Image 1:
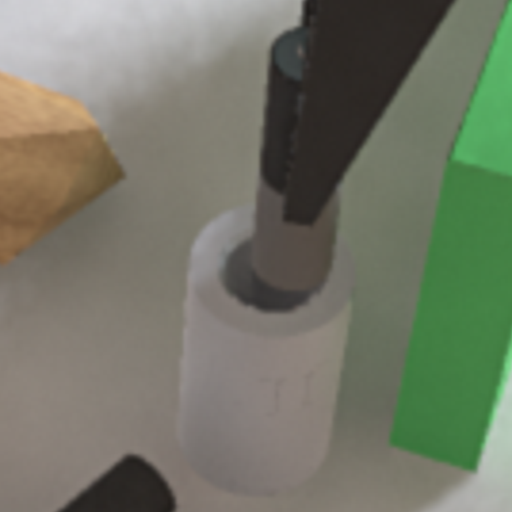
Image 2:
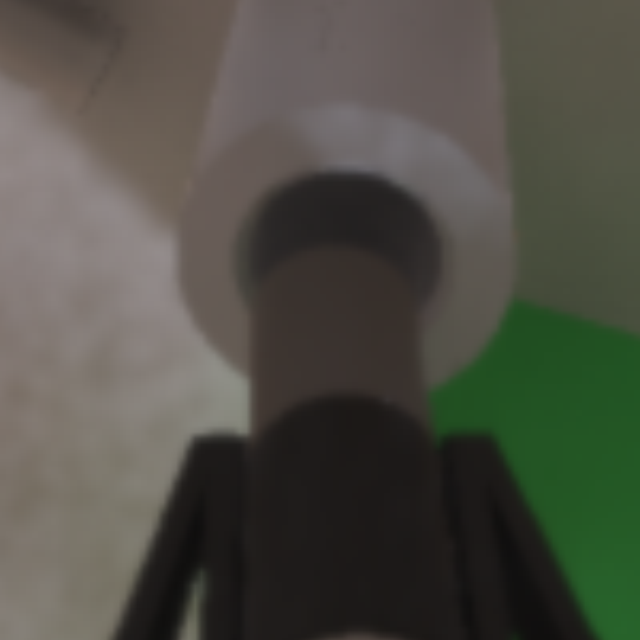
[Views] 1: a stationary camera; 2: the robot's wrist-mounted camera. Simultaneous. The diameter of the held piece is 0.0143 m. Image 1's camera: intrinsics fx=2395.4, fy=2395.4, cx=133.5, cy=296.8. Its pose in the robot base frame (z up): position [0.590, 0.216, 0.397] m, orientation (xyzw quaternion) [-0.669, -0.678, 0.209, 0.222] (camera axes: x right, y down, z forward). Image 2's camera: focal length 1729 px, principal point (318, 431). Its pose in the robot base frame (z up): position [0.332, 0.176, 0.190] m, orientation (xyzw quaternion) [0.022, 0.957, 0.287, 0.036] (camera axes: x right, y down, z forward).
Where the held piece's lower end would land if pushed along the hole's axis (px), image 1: (290, 273)
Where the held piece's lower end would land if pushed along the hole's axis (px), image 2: (336, 297)
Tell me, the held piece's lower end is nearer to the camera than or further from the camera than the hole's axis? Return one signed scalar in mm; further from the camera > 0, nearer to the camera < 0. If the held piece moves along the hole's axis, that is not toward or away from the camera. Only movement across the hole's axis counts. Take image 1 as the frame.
-0.5
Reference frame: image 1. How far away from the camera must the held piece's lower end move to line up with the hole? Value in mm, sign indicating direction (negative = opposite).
0.5
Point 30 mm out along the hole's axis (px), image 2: (326, 461)
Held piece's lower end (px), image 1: (291, 261)
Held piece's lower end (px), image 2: (334, 318)
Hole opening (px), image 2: (344, 265)
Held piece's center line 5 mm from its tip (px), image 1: (293, 242)
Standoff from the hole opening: 3.6 mm
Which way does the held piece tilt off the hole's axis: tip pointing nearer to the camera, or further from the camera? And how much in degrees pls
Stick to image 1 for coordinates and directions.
4° nearer
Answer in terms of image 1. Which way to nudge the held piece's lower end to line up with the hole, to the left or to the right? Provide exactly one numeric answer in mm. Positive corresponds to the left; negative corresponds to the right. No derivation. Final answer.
3.2
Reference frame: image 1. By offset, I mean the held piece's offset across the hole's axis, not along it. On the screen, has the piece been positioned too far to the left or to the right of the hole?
It has been positioned too far to the right.
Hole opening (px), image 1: (272, 268)
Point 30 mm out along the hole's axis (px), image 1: (284, 162)
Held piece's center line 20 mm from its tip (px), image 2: (341, 447)
